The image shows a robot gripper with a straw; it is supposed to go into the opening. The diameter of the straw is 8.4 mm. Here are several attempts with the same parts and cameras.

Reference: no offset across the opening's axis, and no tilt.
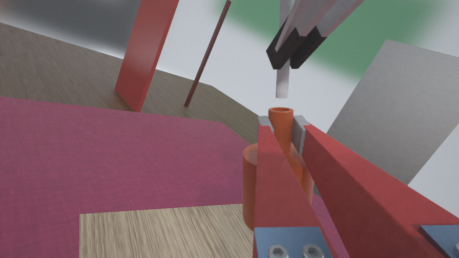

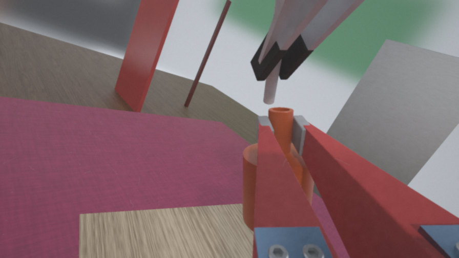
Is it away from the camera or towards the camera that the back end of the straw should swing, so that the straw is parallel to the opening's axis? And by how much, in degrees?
away, 30°
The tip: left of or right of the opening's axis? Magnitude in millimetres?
left, 9.1 mm

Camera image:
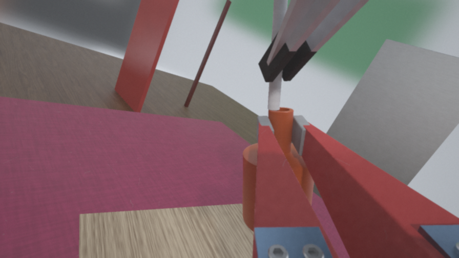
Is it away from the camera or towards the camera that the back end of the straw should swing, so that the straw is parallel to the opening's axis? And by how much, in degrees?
away, 2°
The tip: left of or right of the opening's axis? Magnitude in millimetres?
left, 5.2 mm

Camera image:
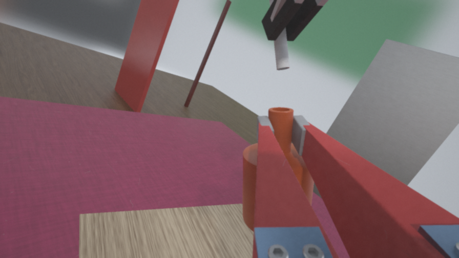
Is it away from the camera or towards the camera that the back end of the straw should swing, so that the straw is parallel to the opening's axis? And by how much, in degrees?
towards, 12°
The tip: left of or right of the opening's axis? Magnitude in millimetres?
0.0 mm

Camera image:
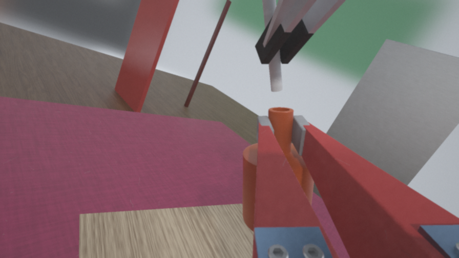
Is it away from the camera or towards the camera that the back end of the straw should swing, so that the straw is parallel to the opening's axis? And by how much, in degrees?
away, 8°
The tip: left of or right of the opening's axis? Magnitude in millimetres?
left, 3.6 mm

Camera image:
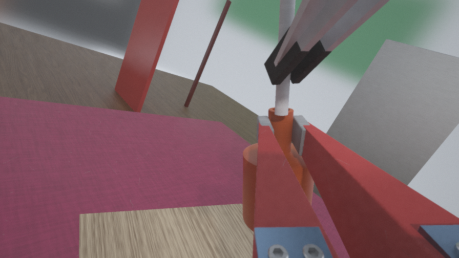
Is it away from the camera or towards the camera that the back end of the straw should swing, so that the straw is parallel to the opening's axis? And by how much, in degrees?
0°
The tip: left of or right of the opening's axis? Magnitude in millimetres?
right, 0.4 mm

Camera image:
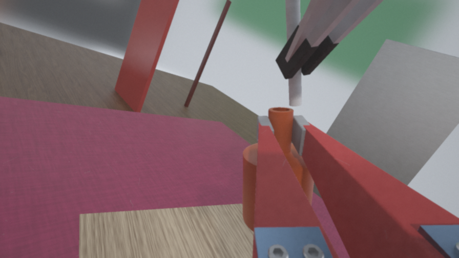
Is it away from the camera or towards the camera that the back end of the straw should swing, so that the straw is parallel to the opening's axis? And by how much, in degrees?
away, 4°
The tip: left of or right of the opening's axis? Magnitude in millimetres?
right, 9.7 mm

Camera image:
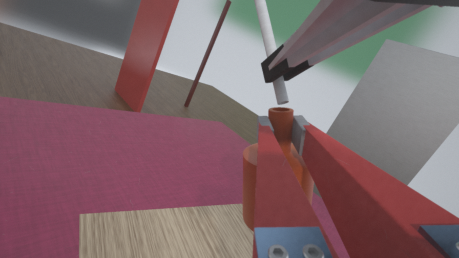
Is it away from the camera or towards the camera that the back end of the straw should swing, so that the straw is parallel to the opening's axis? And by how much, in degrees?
towards, 24°
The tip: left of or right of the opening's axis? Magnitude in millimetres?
right, 1.3 mm
